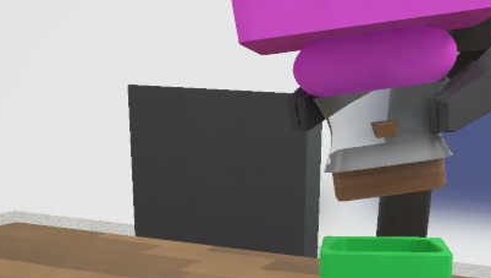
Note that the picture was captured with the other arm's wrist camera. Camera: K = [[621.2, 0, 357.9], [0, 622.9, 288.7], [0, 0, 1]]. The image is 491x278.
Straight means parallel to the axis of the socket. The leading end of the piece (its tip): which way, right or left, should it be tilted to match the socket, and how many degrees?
Left, 8°
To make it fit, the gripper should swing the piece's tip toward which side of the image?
Left
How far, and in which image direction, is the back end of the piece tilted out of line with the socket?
8° to the left
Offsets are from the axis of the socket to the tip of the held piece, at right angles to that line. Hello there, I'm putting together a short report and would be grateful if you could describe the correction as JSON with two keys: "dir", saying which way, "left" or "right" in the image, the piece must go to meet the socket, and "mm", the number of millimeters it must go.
{"dir": "left", "mm": 0.7}
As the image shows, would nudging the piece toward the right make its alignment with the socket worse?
Yes
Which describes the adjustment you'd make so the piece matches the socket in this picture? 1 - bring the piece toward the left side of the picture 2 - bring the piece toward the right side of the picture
1
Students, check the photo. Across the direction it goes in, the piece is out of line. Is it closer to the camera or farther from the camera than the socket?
Closer
